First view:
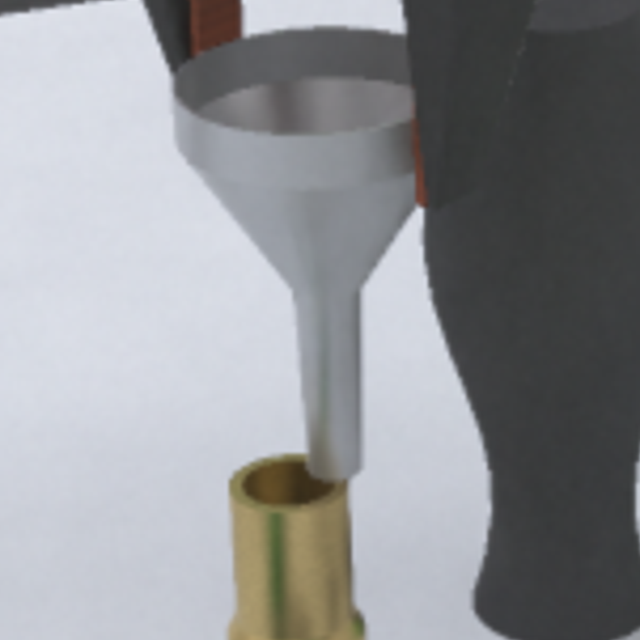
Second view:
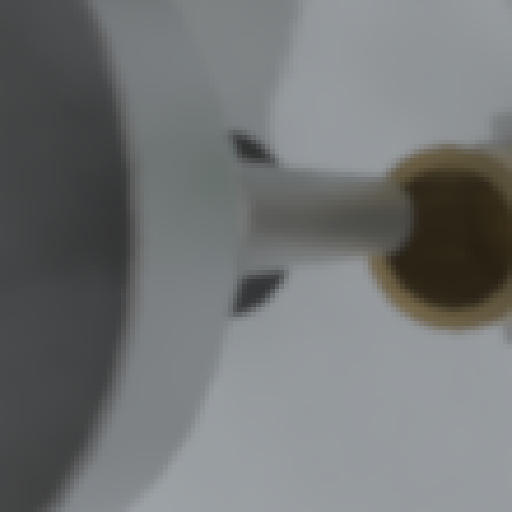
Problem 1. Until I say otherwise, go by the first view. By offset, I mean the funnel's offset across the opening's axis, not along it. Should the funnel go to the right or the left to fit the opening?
It should go to the left.

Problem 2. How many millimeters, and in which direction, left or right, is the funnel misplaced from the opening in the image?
8.7 mm, right

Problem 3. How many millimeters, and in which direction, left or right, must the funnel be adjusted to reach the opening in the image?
8.7 mm, left

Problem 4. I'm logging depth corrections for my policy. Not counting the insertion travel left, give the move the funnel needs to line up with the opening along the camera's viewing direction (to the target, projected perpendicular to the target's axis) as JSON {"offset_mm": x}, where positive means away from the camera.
{"offset_mm": -4.6}

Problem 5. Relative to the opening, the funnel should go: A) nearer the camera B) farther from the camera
A
